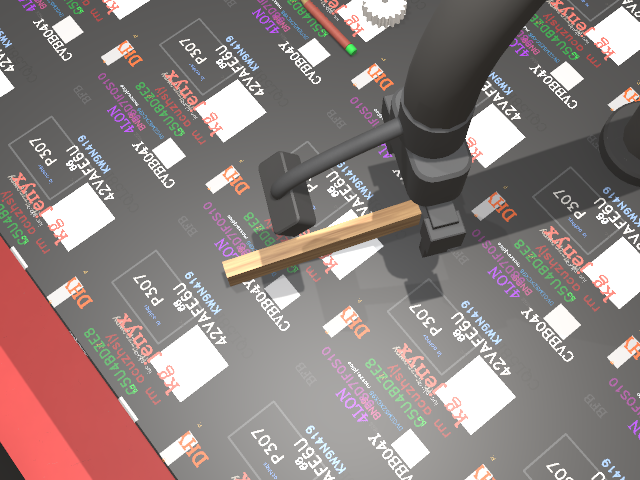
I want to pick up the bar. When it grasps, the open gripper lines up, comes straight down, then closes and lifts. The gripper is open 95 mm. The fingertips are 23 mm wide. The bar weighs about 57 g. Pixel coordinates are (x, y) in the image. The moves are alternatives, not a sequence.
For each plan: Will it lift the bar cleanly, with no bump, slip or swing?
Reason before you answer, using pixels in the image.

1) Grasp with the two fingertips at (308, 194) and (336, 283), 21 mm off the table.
Way in: clear.
The fingers overlap it by 8 mm from their tips.
Width at the pads: 17 mm
Once gripped, the pads press on it head-on.
Weight: about 57 g
Center of mass: (322, 242), 0 mm horizontally from the middle of where it's gripped
The pads can hold that.
Answer: Yes

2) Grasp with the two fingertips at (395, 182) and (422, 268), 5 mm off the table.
Way in: clear.
The fingers overlap it by 23 mm from their tips.
Width at the pads: 16 mm
Once gripped, the pads press on it head-on.
Weight: about 57 g
Center of mass: (322, 242), 90 mm horizontally from the middle of where it's gripped
The pads can hold that.
Answer: Yes

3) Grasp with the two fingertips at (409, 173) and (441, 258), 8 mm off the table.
Way in: clear.
The fingers overlap it by 21 mm from their tips.
Width at the pads: 16 mm
Once gripped, the pads press on it head-on.
Weight: about 57 g
Center of mass: (322, 242), 98 mm horizontally from the middle of where it's gripped
The pads can hold that.
Answer: Yes
